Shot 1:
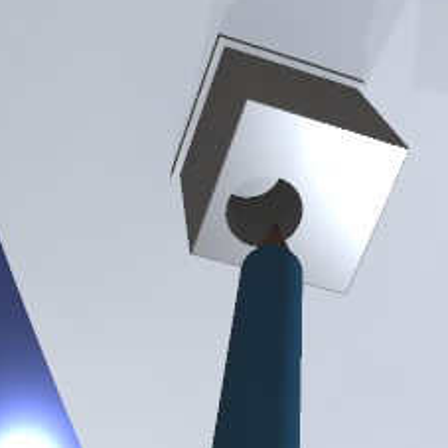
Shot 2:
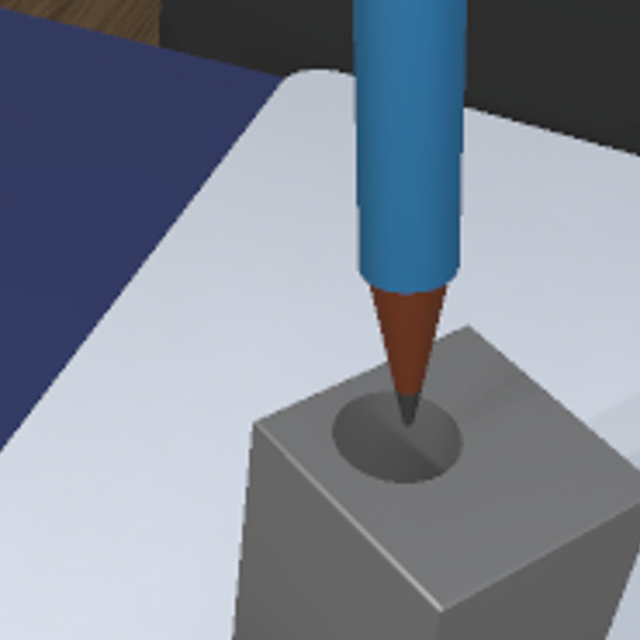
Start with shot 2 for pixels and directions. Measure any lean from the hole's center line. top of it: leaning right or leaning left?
left
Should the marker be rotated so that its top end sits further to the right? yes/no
yes
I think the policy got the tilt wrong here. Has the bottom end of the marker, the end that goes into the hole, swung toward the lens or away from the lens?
toward
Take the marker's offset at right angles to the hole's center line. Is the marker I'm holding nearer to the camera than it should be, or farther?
It's nearer than it should be.
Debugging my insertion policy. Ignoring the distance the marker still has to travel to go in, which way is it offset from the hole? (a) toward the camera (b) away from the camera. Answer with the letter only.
a
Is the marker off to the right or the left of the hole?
It's off to the right.
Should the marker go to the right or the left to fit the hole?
It should go to the left.
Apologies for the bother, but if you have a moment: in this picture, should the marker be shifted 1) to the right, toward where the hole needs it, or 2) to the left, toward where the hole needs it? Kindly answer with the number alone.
2
